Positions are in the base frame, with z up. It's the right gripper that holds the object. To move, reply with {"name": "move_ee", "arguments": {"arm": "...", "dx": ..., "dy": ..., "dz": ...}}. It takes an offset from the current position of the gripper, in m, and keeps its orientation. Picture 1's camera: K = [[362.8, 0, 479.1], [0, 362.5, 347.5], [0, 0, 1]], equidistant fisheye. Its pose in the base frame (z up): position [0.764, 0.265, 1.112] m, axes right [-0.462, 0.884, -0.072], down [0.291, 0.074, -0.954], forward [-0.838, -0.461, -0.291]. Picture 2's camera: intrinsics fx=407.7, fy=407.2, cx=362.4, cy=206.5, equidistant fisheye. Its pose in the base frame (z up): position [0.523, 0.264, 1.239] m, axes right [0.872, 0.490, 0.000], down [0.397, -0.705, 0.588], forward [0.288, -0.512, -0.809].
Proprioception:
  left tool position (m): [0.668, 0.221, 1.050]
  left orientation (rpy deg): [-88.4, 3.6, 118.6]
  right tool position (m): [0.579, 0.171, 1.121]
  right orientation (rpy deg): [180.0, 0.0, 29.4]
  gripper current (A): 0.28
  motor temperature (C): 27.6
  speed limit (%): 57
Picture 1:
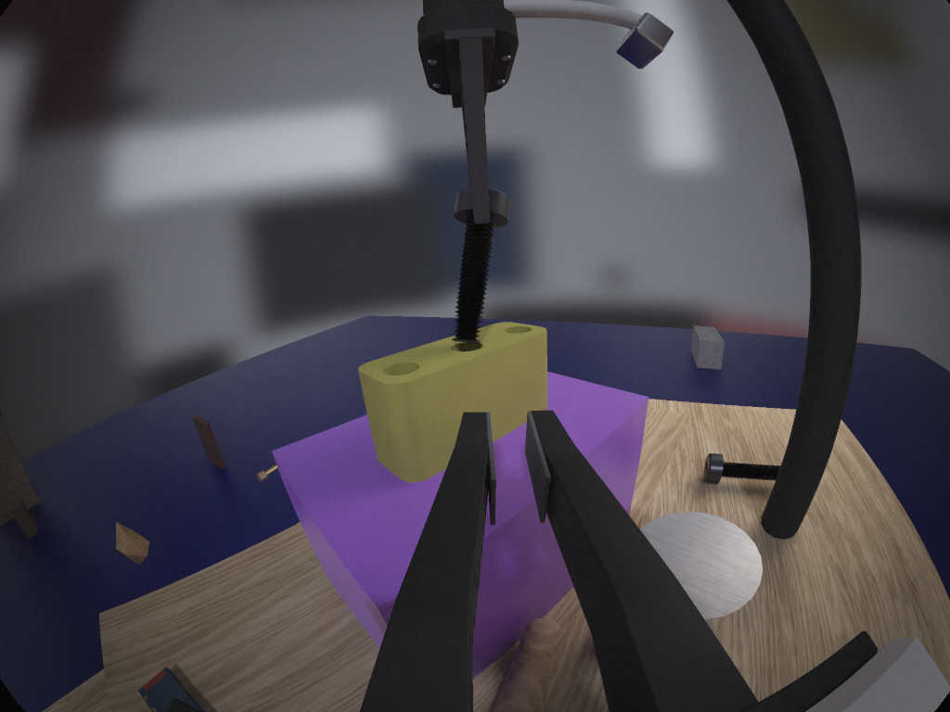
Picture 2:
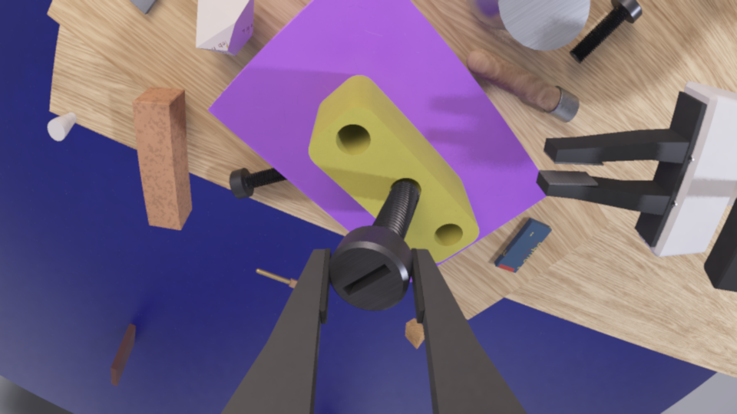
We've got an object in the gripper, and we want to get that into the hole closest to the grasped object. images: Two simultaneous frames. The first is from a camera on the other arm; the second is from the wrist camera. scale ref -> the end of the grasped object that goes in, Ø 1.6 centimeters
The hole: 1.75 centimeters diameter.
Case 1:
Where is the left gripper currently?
[0.668, 0.221, 1.050]

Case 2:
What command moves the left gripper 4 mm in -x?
{"name": "move_ee", "arguments": {"arm": "left", "dx": -0.004, "dy": 0.000, "dz": 0.000}}
